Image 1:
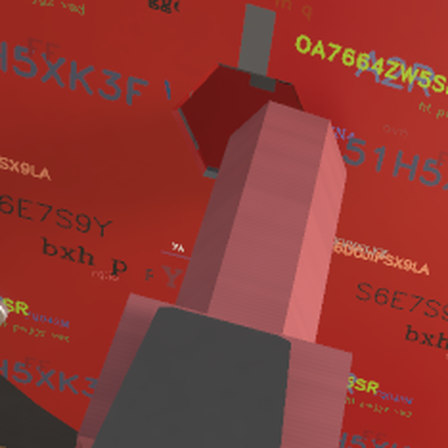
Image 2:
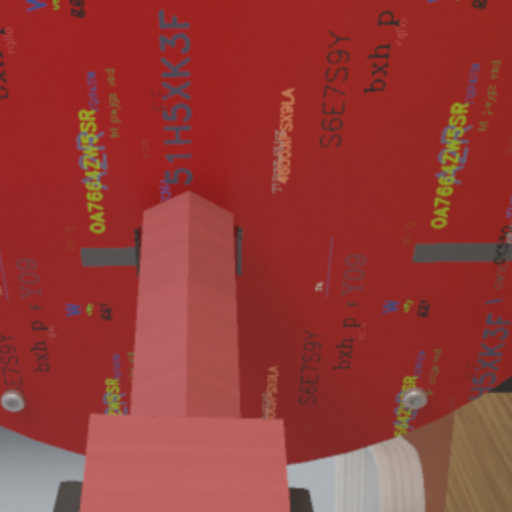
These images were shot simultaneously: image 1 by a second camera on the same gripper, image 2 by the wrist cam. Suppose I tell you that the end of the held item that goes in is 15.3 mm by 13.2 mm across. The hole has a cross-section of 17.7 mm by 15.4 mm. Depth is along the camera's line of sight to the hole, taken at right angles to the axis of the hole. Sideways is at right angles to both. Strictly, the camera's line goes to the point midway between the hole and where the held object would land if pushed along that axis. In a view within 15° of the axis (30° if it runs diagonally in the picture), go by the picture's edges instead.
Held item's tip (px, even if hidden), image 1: (289, 152)
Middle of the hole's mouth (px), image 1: (246, 131)
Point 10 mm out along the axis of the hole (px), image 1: (234, 171)
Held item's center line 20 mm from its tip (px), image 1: (267, 239)
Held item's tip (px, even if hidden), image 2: (187, 231)
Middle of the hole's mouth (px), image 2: (188, 253)
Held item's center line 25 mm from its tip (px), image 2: (185, 341)
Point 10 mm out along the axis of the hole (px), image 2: (187, 294)
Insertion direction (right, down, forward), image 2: [0.03, -0.71, 0.70]
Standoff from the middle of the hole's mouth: 0.0024 m
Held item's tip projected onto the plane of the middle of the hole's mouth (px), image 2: (187, 222)
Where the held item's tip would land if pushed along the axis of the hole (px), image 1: (292, 143)
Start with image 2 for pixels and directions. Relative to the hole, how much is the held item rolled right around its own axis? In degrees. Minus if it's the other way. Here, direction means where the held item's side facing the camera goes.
2.8
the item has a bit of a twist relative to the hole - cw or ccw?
cw
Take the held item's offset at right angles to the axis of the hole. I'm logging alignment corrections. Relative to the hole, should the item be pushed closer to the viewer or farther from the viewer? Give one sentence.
It should be pushed farther from the viewer.
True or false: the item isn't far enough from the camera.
True
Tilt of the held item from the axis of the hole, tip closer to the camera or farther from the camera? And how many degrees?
0.0°
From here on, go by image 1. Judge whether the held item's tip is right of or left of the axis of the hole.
Right
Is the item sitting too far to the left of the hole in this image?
No
